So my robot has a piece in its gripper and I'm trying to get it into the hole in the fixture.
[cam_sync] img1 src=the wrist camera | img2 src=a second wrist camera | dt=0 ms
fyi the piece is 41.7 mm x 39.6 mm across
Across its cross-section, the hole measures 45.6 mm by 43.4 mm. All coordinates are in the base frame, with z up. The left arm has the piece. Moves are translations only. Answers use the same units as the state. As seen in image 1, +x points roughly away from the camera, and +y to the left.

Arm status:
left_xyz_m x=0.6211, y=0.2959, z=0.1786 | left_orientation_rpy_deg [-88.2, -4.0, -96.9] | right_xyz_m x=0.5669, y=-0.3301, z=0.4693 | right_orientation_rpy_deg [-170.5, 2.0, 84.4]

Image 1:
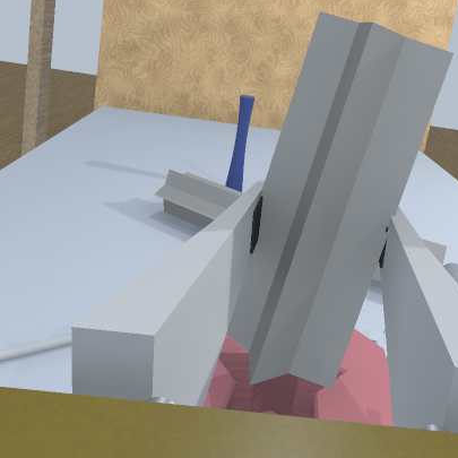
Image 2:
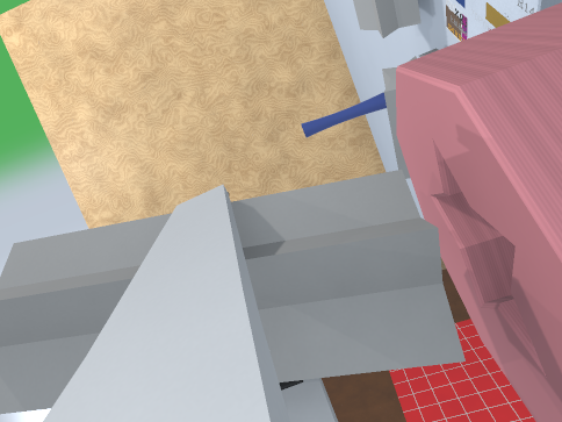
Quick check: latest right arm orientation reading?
[-170.5, 2.0, 84.4]
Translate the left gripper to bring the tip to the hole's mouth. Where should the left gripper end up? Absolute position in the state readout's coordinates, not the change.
x=0.6205, y=0.2955, z=0.1681
